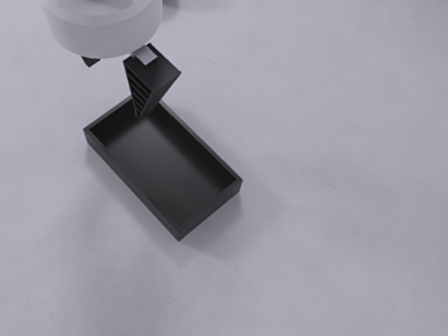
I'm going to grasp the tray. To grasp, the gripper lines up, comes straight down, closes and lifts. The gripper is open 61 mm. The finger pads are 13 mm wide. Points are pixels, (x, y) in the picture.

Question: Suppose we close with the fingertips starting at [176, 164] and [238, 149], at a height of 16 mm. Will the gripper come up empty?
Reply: No
